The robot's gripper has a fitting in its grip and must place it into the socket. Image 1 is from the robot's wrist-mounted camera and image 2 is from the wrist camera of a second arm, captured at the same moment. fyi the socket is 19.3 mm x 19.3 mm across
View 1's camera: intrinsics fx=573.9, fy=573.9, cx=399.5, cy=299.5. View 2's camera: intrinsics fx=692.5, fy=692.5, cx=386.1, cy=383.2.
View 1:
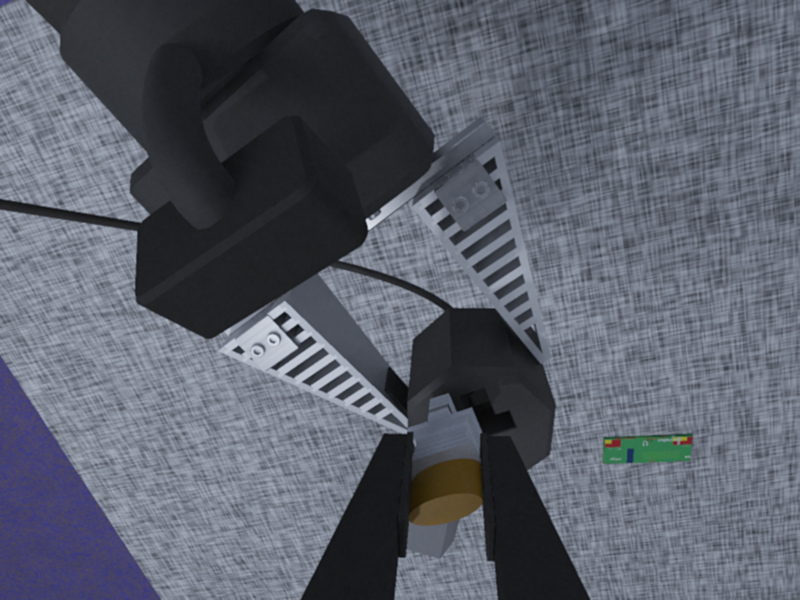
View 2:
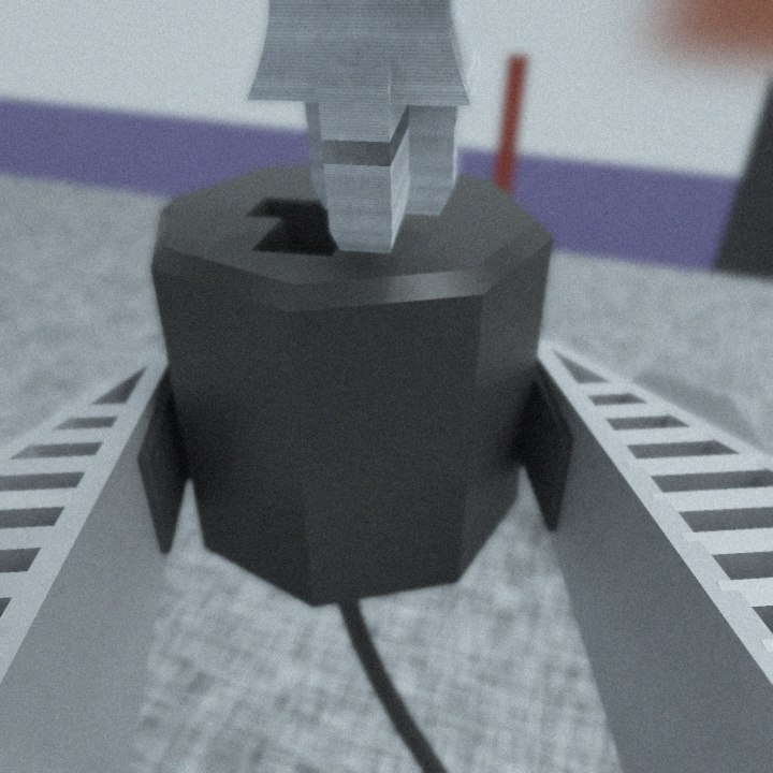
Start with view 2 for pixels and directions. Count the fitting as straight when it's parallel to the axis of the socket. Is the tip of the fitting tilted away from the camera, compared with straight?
Yes
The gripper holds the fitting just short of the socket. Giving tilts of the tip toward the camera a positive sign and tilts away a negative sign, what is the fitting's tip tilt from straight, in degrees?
-7°
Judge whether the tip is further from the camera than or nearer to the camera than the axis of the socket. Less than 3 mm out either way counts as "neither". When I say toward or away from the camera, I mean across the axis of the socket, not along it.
nearer
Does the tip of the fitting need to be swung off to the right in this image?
No.
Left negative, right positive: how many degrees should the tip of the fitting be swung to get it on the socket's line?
-2°
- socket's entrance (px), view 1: (480, 414)
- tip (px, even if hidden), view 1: (448, 413)
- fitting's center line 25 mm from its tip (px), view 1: (447, 453)
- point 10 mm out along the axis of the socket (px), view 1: (482, 432)
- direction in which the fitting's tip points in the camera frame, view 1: [0.10, -0.30, 0.95]
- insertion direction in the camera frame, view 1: [0.06, -0.42, 0.91]
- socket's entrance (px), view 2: (314, 225)
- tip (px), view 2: (377, 222)
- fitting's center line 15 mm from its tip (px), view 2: (371, 90)
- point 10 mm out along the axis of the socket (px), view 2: (310, 146)
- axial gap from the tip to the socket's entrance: 3.2 mm
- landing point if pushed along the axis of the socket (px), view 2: (377, 248)
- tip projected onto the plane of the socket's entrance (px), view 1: (448, 407)
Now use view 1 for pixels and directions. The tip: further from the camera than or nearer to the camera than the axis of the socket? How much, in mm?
3.5 mm nearer
